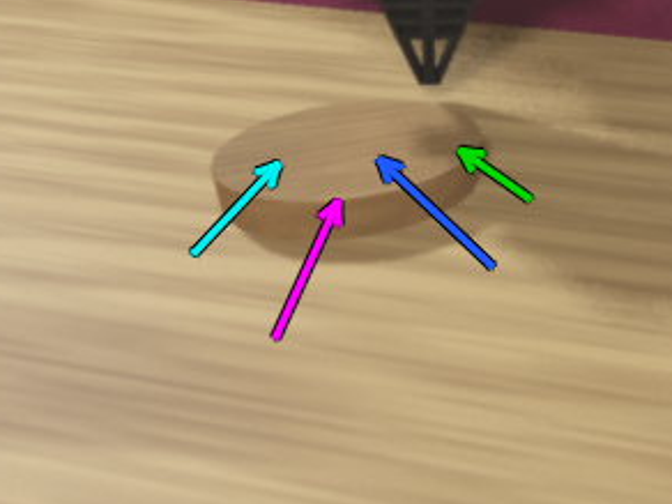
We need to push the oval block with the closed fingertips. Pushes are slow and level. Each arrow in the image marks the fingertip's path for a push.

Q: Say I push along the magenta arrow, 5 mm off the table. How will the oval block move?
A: It slides along with almost no turn.
